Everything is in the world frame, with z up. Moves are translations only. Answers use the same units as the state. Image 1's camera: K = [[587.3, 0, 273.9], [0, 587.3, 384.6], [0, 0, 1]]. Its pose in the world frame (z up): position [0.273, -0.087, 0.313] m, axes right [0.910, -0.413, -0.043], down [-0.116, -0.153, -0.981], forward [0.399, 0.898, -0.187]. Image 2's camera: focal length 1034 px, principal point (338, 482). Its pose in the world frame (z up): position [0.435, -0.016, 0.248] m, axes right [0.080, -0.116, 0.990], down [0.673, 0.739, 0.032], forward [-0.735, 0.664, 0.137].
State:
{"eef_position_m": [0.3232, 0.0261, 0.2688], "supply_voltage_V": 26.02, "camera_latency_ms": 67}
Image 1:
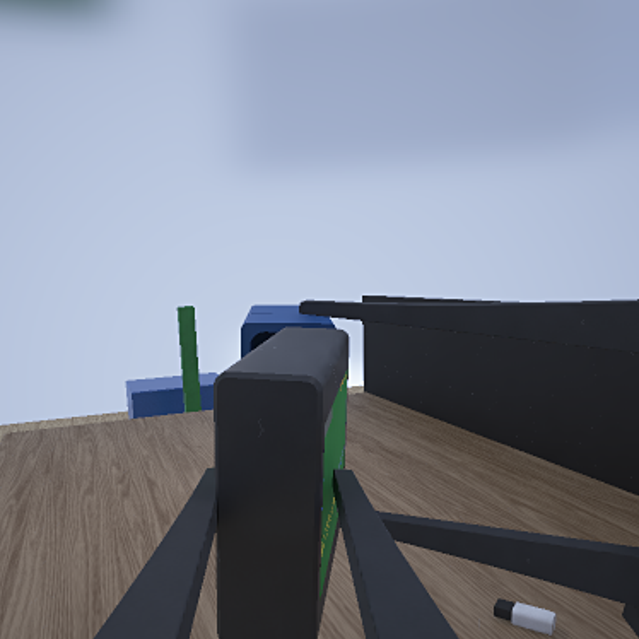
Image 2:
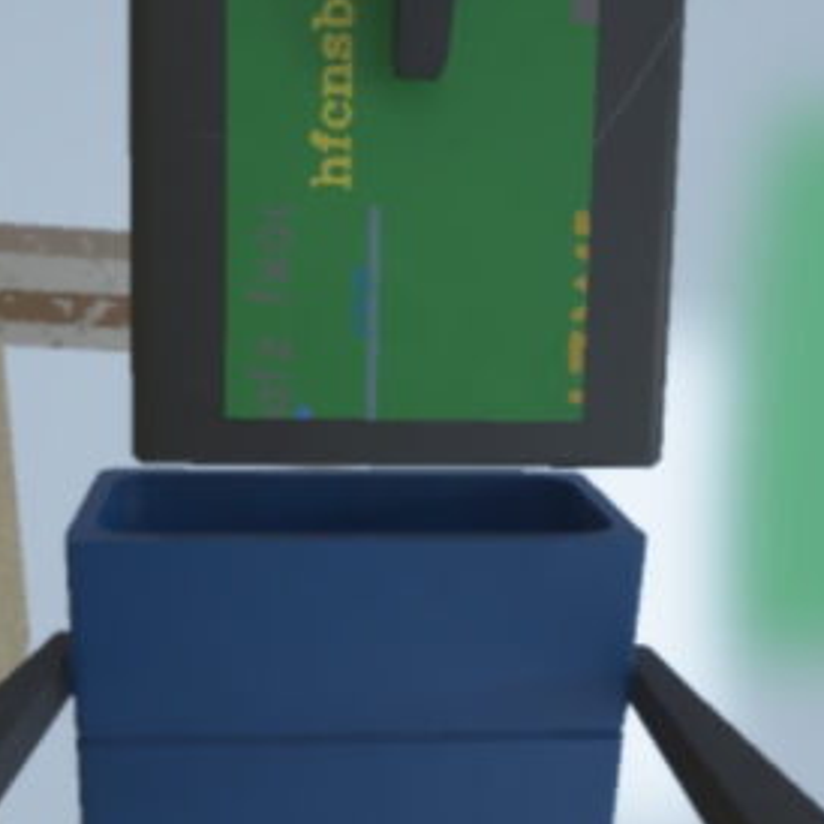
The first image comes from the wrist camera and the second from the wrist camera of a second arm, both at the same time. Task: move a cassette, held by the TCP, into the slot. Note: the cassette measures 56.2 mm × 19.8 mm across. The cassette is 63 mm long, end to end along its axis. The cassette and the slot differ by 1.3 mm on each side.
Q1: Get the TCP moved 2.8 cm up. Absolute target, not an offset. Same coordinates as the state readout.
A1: [0.3232, 0.0261, 0.2968]
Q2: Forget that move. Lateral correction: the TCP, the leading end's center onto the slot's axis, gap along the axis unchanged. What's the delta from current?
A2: [-0.0063, 0.0032, -0.0033]
